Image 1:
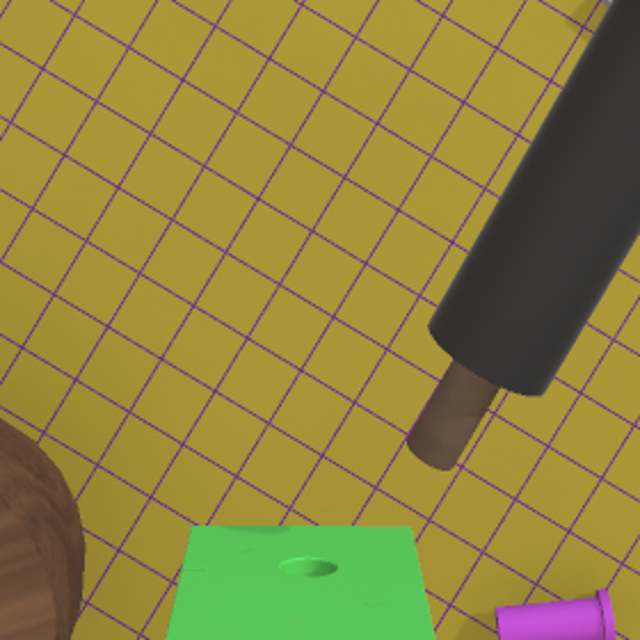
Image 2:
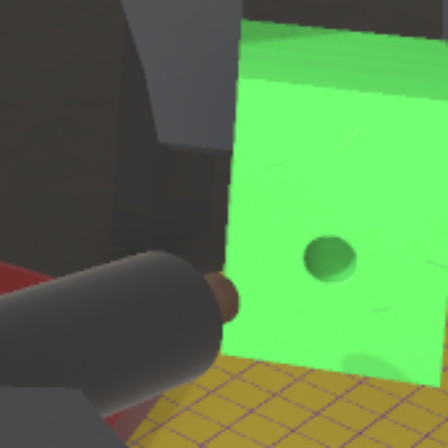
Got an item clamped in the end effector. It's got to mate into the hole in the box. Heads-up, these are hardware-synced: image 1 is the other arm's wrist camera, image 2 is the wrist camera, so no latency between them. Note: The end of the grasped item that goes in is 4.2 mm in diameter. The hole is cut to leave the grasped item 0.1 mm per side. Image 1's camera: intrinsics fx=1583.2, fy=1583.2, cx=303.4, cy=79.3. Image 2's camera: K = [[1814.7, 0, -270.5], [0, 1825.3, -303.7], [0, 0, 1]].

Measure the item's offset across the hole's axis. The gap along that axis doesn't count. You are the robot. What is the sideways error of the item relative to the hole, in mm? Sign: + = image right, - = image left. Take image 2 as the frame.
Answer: -9.5 mm

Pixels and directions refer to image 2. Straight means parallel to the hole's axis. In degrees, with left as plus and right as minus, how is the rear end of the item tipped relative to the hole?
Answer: +26°

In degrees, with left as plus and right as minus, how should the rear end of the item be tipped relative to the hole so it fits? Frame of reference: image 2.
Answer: -26°

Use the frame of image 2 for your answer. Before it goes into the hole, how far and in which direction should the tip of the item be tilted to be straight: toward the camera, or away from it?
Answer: 14° toward the camera

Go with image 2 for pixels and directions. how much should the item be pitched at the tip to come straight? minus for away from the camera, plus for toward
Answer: +14°
